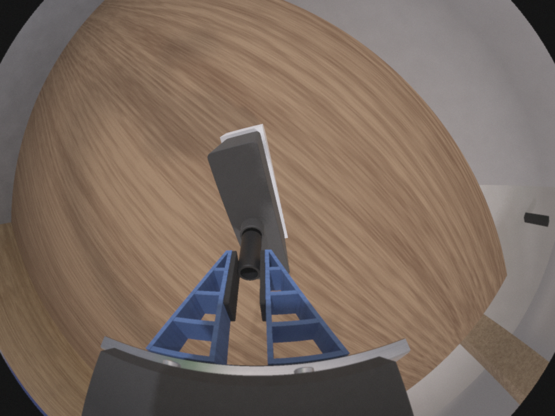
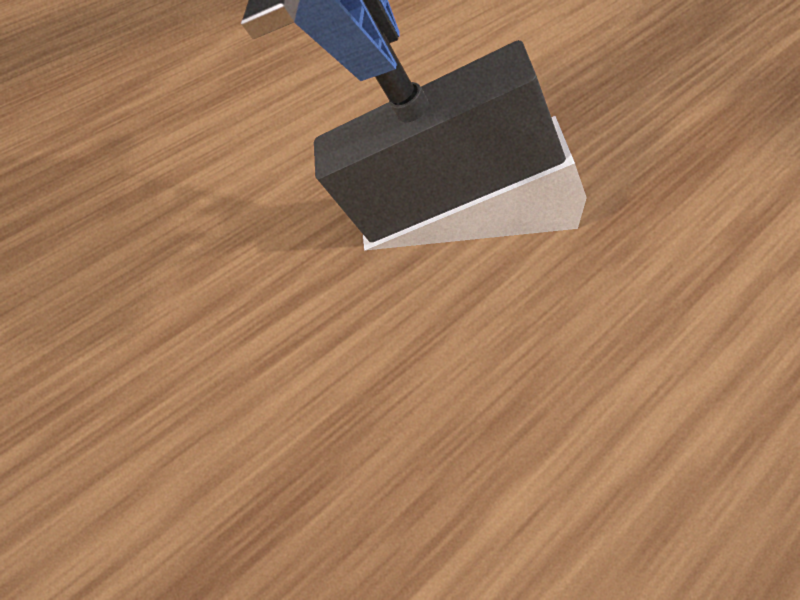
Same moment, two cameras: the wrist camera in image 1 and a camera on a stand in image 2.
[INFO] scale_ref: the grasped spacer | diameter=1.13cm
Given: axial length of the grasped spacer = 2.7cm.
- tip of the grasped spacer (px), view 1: [251, 238]
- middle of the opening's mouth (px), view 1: [252, 236]
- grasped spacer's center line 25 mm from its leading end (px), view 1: [249, 270]
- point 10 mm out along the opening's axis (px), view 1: [251, 247]
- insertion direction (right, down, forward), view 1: [-0.06, -0.49, 0.87]
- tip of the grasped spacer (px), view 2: [400, 92]
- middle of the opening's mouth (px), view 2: [404, 94]
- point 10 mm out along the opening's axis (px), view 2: [393, 75]
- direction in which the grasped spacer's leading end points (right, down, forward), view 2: [0.43, 0.50, 0.75]
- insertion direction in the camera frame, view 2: [0.43, 0.50, 0.75]
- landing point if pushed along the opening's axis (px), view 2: [402, 94]
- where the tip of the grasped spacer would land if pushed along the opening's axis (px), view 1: [251, 237]
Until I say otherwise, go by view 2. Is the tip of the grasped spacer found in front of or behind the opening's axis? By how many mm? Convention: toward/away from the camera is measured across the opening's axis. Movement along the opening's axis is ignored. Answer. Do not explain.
behind, 0.6 mm
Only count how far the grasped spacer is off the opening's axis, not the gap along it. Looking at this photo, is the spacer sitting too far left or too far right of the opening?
It's sitting too far left.
